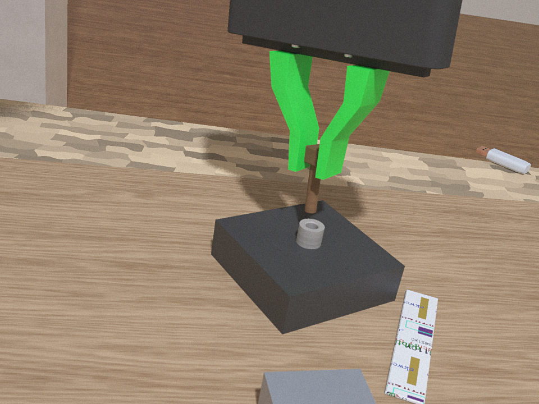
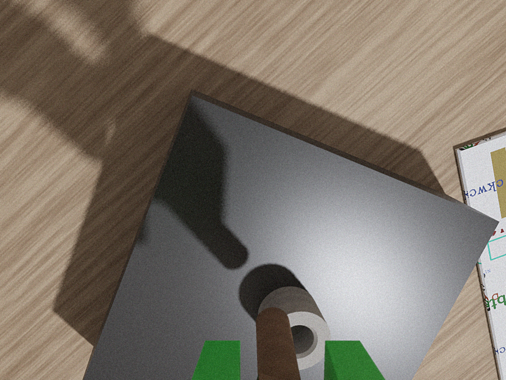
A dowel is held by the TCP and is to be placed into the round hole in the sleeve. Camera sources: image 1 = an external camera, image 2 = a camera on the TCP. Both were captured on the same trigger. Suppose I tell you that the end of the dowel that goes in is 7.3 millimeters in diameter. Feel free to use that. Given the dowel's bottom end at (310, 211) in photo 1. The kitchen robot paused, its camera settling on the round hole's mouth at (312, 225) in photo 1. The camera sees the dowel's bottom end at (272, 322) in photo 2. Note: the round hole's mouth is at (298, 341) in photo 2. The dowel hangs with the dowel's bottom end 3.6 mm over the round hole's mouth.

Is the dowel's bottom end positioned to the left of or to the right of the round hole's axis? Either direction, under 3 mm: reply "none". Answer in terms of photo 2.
Left
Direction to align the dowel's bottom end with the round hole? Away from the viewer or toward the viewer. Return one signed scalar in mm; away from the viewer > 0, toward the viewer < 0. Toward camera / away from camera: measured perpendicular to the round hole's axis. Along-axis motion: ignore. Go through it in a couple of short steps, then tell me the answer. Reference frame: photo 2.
Photo 2: leading end at (272, 322), round hole at (298, 341)
Photo 1: leading end at (310, 211), round hole at (312, 225)
Let g be the gap along the axis, d the offset away from photo 2's camera, and s the offset to the right in photo 2
s ≈ -4.0 mm
In photo 2 it looks -5.7 mm out along the axis: 0.59 g + 0.81 d + 0.02 s = -5.7
In photo 1 it looks 8.0 mm out along the axis: 0.87 g - 0.49 d - 0.06 s = 8.0
Solving: g = 3.6 mm, d = -9.5 mm
So: 9.5
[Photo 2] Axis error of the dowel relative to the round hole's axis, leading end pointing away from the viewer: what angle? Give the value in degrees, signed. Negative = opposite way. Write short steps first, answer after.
If it were straight, the dowel would be seen about 33° from end-on
It's seen about 26° from end-on
Its tail end leans 33 - 26 = 7° toward the viewer, so its leading end points away from the viewer
So: 7
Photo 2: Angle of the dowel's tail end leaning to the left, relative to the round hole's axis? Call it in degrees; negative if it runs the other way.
5
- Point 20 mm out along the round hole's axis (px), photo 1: (318, 196)
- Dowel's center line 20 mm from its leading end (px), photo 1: (314, 180)
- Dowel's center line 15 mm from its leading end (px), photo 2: (276, 358)
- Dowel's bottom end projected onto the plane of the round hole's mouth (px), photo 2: (269, 313)
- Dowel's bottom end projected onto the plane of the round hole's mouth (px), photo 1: (309, 216)
